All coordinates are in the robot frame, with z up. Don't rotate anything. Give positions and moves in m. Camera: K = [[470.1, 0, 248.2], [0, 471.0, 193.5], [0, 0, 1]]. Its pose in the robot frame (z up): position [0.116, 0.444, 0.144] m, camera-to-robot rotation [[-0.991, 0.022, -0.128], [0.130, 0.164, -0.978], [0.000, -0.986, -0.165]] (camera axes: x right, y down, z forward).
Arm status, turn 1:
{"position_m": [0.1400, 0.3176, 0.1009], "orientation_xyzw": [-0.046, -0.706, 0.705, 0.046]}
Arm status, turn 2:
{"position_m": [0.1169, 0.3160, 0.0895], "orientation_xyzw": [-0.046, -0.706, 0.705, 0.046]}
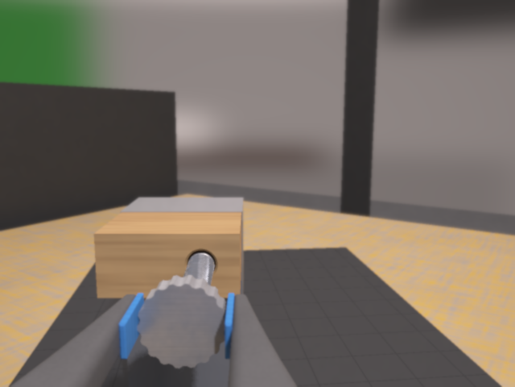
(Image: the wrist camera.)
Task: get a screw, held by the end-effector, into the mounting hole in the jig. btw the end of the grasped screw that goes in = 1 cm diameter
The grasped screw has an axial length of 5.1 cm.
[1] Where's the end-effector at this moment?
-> [0.1169, 0.3160, 0.0895]
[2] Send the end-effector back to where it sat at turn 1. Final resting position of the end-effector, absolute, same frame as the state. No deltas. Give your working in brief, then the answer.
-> Now at [0.1169, 0.3160, 0.0895]
Move by [0.0231, 0.0016, 0.0114]
x: 0.1169 + 0.0231 = 0.1400
y: 0.3160 + 0.0016 = 0.3176
z: 0.0895 + 0.0114 = 0.1009
=> [0.1400, 0.3176, 0.1009]
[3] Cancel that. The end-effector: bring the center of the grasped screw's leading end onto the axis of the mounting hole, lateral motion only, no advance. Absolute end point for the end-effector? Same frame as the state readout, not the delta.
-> [0.1172, 0.3160, 0.0893]
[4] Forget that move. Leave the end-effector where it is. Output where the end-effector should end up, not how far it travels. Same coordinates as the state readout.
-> [0.1169, 0.3160, 0.0895]
